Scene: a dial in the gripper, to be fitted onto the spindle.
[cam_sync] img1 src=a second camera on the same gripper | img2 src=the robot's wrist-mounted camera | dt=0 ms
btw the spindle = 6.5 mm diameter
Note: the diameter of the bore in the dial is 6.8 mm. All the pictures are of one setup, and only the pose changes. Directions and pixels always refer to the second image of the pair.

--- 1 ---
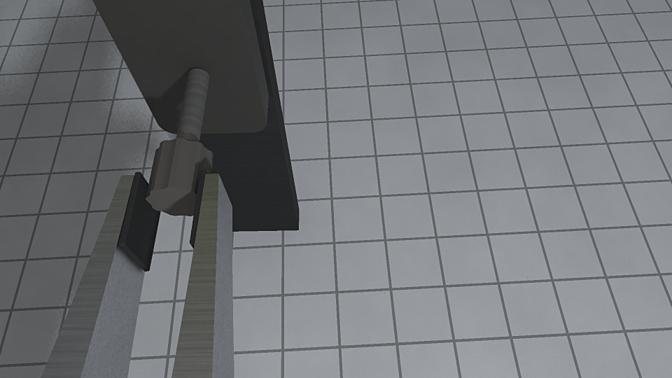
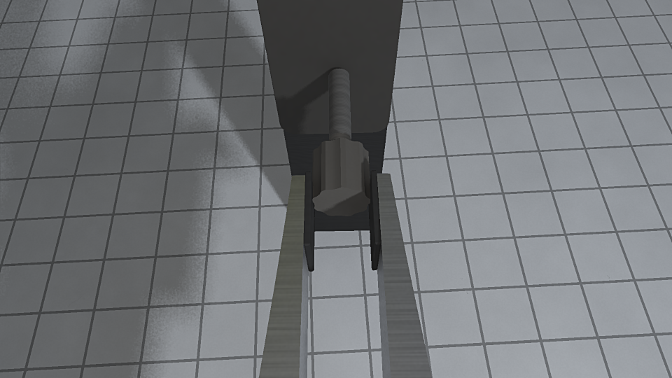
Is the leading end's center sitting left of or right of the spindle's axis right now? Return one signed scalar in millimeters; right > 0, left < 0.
0.0
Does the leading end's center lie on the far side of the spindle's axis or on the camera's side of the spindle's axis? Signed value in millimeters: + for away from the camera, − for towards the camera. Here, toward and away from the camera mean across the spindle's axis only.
0.0
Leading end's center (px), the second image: (340, 154)
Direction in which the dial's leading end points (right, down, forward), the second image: [-0.01, -0.87, 0.50]
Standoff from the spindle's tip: 3.8 mm

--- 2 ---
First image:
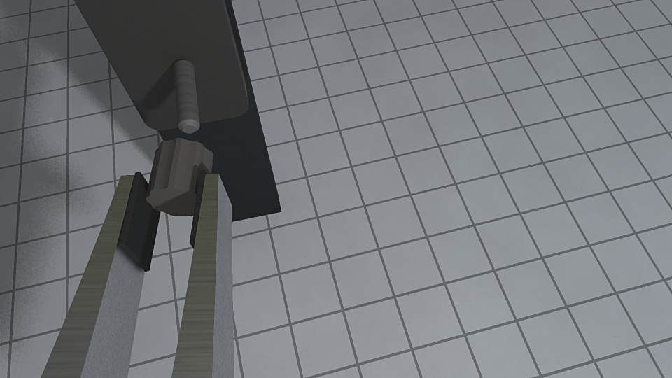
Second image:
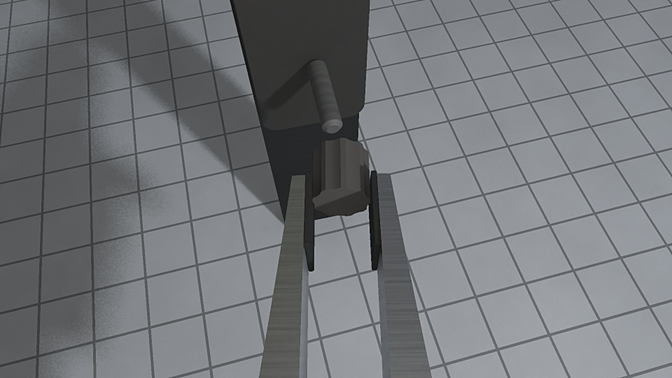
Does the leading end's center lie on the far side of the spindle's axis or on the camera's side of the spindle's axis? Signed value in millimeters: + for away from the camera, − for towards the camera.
-5.5
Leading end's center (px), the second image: (340, 154)
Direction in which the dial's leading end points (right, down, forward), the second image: [-0.01, -0.87, 0.50]
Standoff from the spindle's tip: 13.0 mm

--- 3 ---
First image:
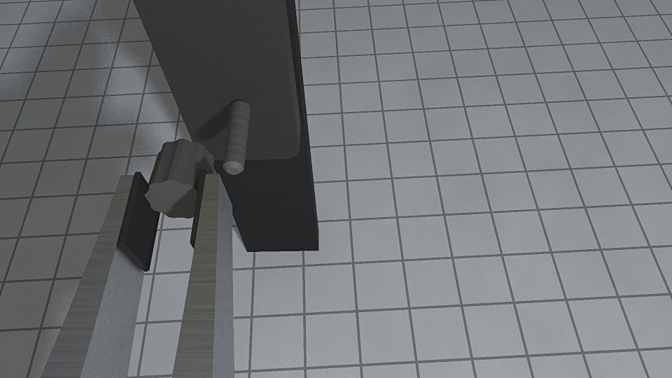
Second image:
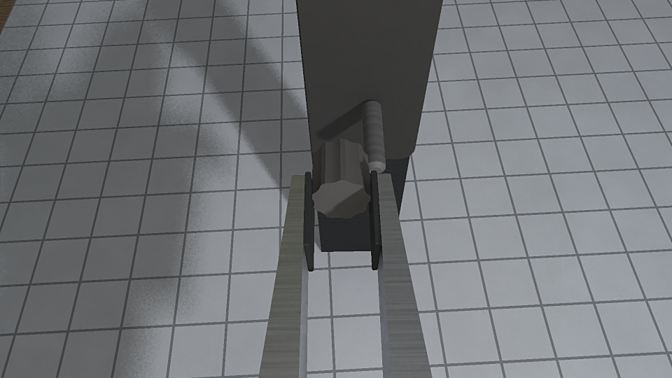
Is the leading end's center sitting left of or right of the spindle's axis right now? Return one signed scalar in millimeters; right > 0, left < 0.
-10.4
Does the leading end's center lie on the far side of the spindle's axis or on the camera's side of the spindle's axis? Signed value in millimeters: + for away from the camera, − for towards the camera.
-11.2
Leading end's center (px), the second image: (340, 158)
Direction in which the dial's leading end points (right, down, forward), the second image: [0.00, -0.75, 0.66]
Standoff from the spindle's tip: 2.9 mm

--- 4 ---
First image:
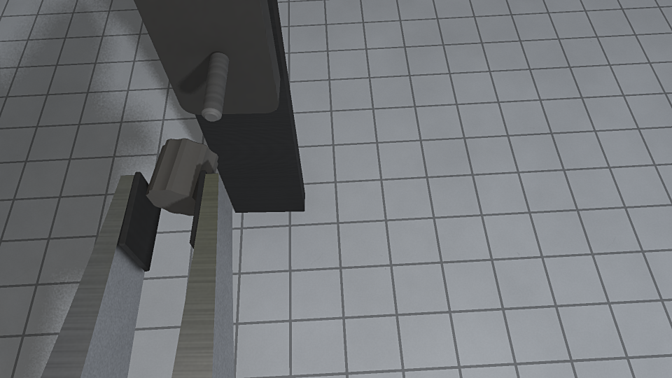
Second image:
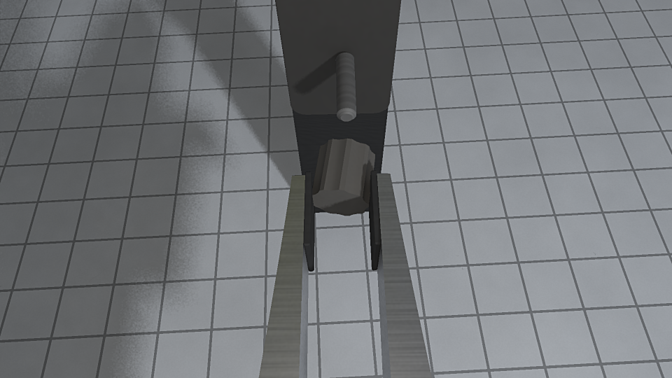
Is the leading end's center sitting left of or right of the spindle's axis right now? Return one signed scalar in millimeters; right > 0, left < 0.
-0.1
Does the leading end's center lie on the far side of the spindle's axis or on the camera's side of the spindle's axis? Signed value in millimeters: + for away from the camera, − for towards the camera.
-11.6
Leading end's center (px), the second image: (347, 152)
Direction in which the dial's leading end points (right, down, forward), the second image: [0.14, -0.89, 0.44]
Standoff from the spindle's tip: 22.2 mm
